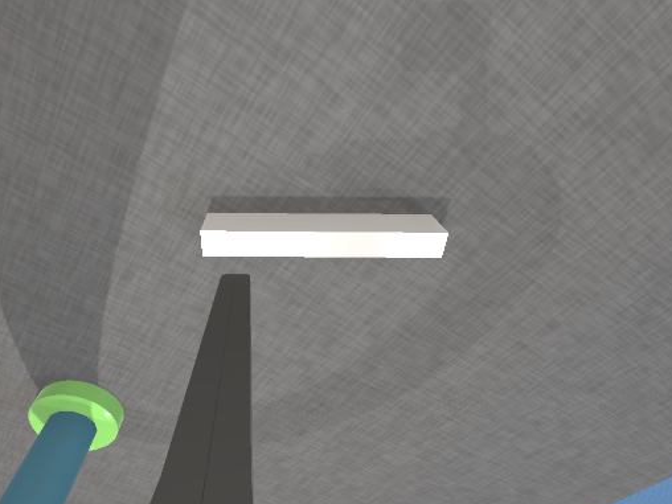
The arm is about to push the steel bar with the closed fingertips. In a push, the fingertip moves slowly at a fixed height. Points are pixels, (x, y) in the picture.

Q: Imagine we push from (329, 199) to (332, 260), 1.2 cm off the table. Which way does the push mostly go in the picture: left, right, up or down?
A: down

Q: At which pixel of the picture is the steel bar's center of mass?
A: (320, 234)

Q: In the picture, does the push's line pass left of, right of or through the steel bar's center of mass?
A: Right of it

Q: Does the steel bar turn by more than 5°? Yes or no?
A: Yes
